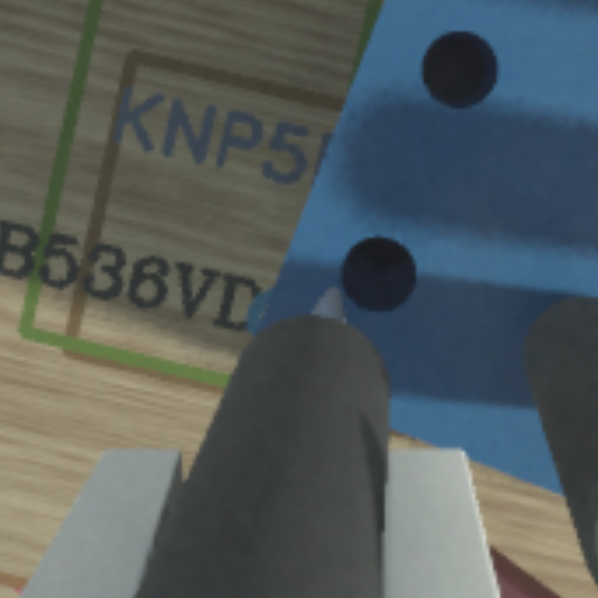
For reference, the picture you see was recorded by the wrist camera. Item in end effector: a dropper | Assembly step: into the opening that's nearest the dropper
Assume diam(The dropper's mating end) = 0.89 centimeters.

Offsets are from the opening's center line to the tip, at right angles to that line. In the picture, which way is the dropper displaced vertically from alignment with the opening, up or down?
Down
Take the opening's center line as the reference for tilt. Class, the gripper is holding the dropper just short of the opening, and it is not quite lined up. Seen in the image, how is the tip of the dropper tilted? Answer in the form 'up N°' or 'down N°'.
up 3.7°
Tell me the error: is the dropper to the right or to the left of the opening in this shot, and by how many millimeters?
To the left, 6 millimeters
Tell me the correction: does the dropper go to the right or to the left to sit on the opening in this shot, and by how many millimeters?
To the right, 6 millimeters
